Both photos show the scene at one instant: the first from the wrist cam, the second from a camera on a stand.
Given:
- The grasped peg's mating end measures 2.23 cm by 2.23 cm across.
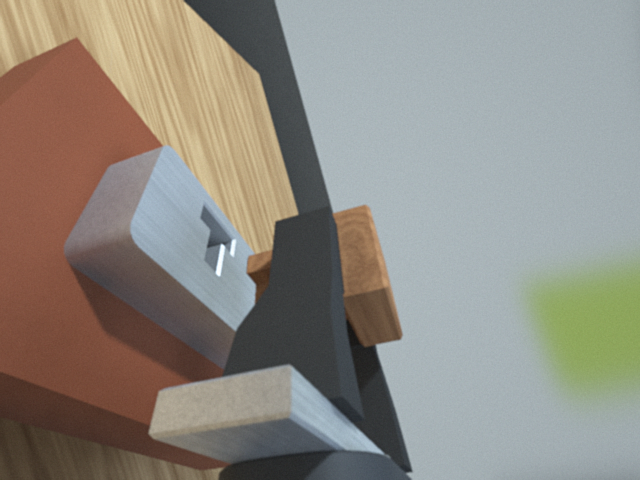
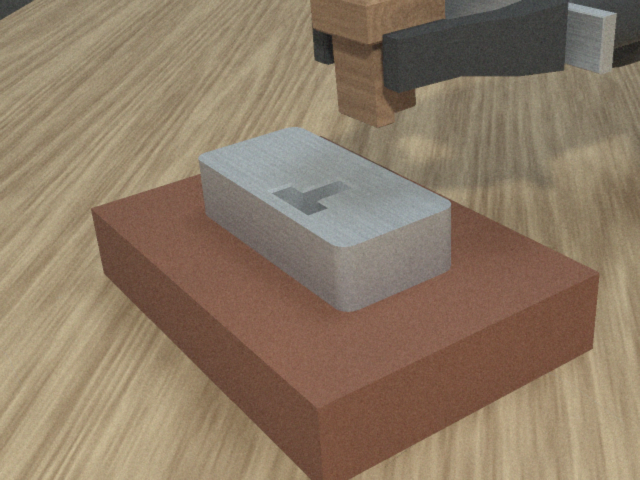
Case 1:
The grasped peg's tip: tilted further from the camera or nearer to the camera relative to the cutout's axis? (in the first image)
Nearer
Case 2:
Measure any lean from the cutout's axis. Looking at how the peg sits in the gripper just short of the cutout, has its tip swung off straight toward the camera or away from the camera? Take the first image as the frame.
Its tip has swung 2° toward the camera.
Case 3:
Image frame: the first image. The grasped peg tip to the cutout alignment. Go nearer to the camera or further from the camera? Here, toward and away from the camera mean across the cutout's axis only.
Further
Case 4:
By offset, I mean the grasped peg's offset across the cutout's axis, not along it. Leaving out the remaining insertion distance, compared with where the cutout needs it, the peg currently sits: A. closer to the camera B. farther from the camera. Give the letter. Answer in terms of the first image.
A
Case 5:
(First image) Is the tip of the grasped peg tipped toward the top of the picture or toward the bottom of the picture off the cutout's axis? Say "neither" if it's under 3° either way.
neither
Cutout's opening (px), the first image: (216, 243)
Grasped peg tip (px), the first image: (259, 301)
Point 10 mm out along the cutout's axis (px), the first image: (239, 237)
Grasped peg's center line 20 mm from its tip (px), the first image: (315, 288)
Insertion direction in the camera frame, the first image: [-0.94, 0.25, 0.21]
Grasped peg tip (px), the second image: (383, 112)
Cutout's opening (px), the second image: (318, 191)
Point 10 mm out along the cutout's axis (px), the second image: (316, 164)
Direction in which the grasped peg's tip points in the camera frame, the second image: [0.09, 0.88, 0.46]
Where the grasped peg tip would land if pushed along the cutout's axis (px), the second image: (385, 164)
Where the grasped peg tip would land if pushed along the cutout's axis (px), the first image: (207, 313)
